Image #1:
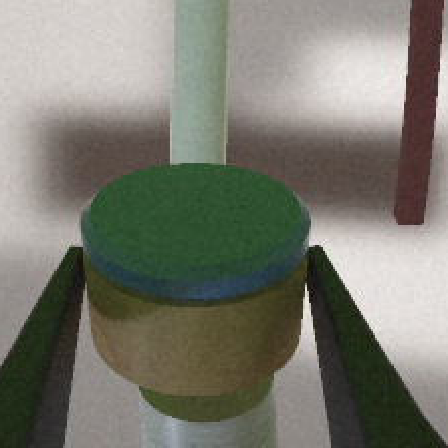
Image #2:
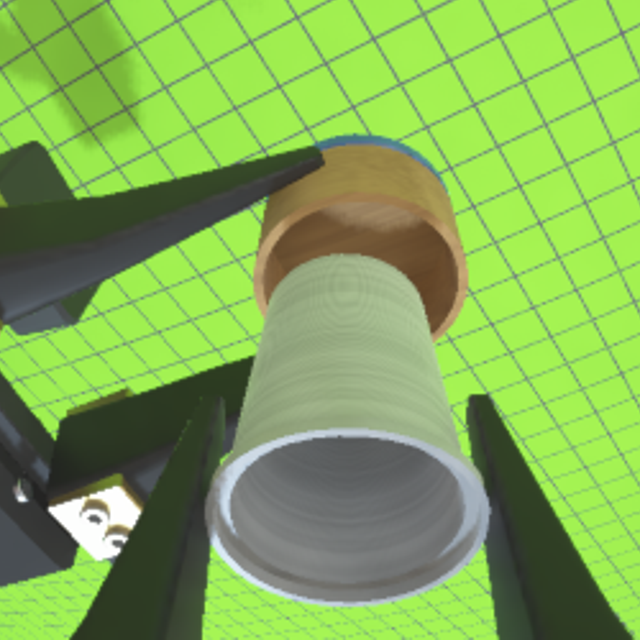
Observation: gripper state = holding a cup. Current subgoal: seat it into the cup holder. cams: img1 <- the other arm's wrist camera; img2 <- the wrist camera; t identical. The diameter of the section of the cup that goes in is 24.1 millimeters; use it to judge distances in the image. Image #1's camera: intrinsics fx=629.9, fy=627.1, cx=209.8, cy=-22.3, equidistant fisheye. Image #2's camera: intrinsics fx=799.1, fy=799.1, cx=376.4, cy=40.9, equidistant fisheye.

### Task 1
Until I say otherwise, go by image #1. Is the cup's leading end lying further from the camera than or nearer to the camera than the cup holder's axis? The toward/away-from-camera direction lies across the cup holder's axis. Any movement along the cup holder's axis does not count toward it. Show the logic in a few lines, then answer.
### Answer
Image #1: tip at x=205, y=373, cup holder at x=195, y=324
Image #2: tip at x=345, y=321, cup holder at x=361, y=286
Let g be the gap along the axis, d the offset away from image #1's camera, and s the offset to the right in image #1
s ≈ 1.7 mm
In image #1 it looks 9.3 mm out along the axis: 0.77 g - 0.64 d + 0.01 s = 9.3
In image #2 it looks -2.5 mm across the axis (right is positive): 0.93 d - 0.37 s = -2.5
Solving: g = 10.4 mm, d = -2.0 mm
Final answer: Nearer
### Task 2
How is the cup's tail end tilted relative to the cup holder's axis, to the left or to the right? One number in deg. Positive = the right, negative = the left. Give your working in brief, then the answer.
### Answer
Tip at x=205, y=373
20 mm back along its center line: x=211, y=439
If it were straight, that would be at x=205, y=441
The difference has a component of 5.2 px to the right
At about 5.2 px/mm, that's 5.2 / 5.2 = 1.0 mm
Its tail end leans asin(1.0 / 20) = 3° that way, so its tip points to the left
Final answer: 3
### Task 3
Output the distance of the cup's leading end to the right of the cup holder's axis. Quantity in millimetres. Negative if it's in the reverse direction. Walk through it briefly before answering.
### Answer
Tip at x=205, y=373, cup holder at x=195, y=324
Gap along the axis ≈ 10.4 mm
Pushed straight in, it lands at x=205, y=331
Its miss has a component of 9.9 px to the right
Scale that way ≈ 5.94 px/mm
Offset = 9.9 / 5.94 = 1.7 mm
Final answer: 1.7
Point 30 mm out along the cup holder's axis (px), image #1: x=197, y=432
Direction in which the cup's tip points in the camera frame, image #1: [-0.05, -0.99, -0.16]
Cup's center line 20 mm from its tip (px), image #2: x=346, y=404
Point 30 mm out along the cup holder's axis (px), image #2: x=366, y=411
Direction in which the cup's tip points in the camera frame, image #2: [-0.04, -0.25, 0.97]
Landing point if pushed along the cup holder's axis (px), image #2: x=345, y=283
